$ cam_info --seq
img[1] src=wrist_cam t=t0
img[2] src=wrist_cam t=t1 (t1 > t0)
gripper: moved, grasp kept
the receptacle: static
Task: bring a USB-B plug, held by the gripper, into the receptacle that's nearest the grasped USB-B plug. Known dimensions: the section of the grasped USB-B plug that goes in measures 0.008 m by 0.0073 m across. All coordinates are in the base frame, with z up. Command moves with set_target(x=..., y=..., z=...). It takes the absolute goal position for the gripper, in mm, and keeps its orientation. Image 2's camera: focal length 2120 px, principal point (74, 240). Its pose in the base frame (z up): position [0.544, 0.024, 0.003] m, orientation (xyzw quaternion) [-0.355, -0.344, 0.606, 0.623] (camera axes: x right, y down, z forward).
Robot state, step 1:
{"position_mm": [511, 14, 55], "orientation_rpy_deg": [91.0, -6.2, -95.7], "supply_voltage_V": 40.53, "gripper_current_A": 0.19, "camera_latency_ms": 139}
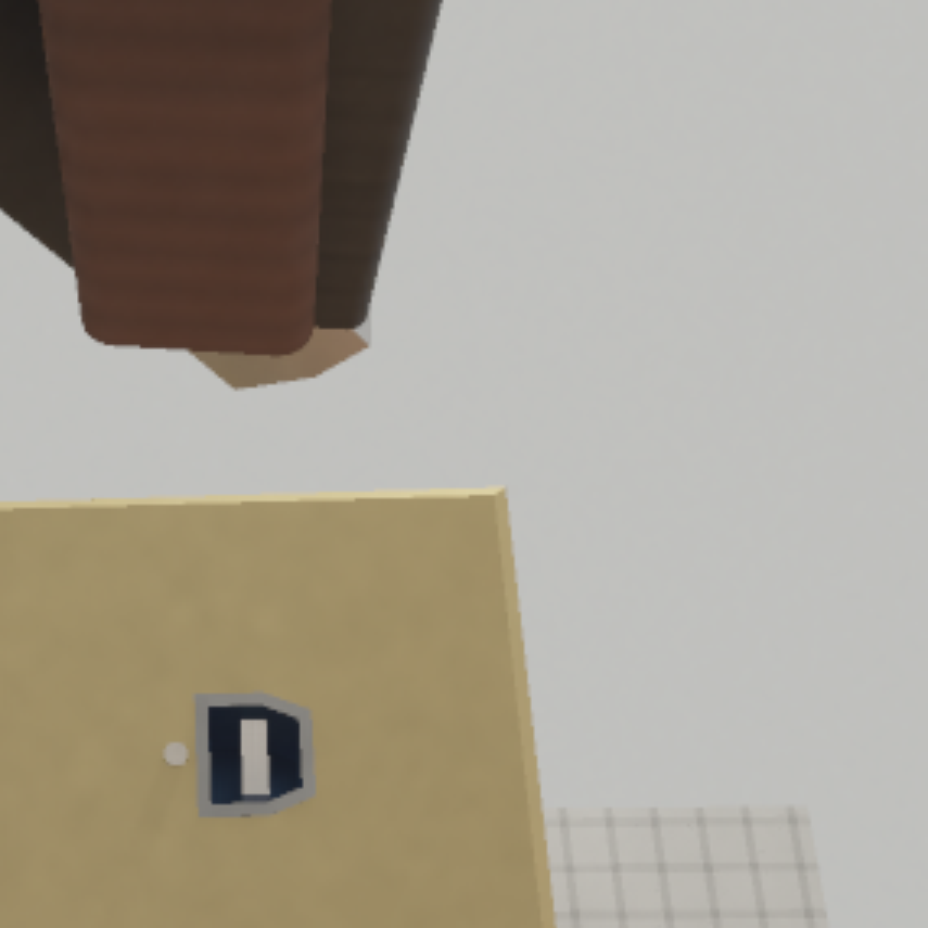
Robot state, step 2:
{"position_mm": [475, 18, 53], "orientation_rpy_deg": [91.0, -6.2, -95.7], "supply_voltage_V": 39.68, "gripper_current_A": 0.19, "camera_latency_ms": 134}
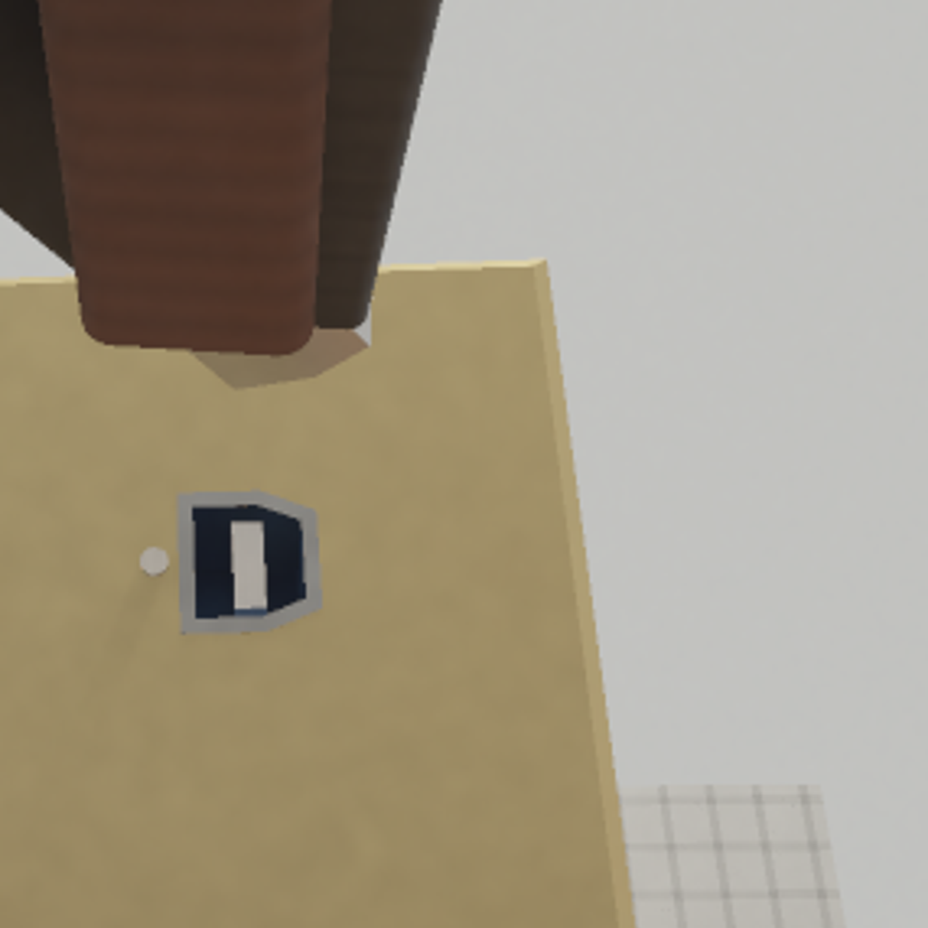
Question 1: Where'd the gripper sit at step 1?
[511, 14, 55]
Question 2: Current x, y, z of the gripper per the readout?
[475, 18, 53]
